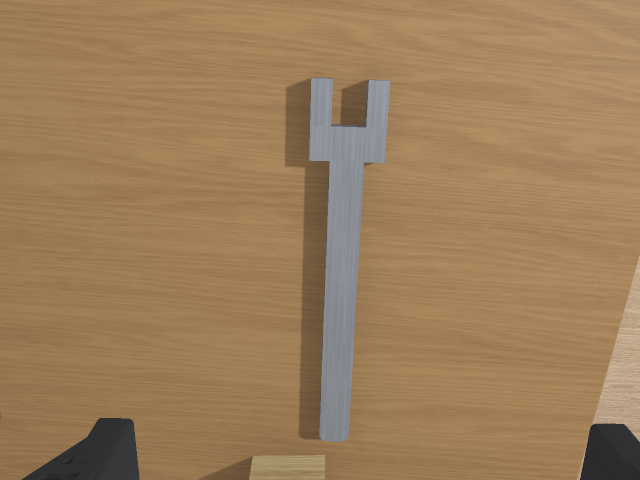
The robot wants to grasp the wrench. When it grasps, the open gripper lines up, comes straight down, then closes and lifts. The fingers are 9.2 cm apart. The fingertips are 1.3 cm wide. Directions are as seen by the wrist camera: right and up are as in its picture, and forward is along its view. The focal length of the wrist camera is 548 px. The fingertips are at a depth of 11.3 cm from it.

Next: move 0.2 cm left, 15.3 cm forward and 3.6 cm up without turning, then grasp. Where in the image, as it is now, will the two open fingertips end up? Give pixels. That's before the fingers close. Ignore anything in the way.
[238, 255] and [428, 257]

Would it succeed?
No

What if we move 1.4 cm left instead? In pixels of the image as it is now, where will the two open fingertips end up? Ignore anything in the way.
[70, 449] and [515, 454]

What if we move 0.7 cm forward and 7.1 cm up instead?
[147, 111] and [568, 118]

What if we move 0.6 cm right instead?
[168, 449] and [614, 454]

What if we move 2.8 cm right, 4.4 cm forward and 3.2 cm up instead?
[285, 277] and [606, 282]
